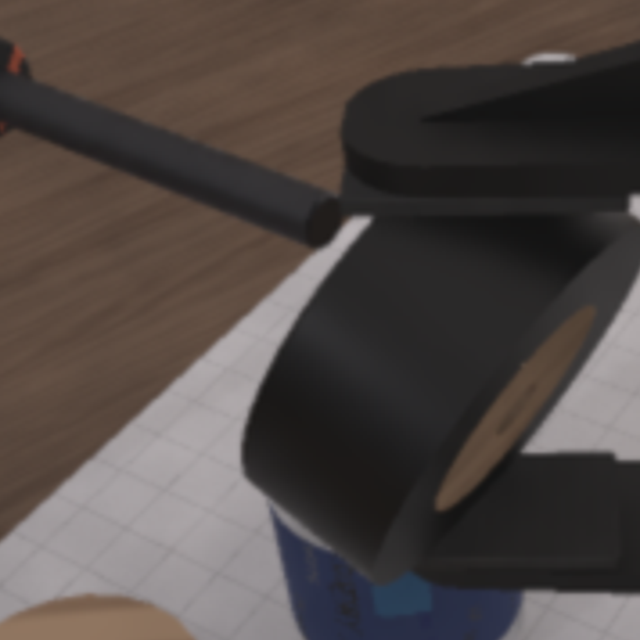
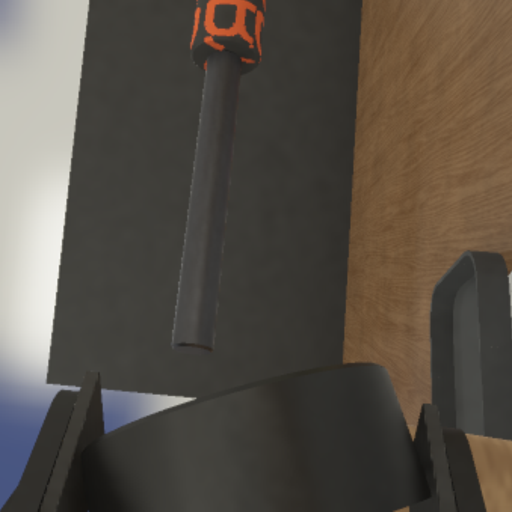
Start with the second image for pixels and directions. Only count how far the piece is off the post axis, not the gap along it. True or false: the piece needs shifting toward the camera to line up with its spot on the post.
True
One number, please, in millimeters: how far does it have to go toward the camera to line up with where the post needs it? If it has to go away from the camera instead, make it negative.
+1.3 mm
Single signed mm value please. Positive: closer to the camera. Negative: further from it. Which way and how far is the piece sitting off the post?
-1.3
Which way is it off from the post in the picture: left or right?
Right
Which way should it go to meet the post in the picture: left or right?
Left
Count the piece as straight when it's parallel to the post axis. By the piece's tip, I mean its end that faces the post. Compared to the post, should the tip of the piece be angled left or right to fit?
Right.
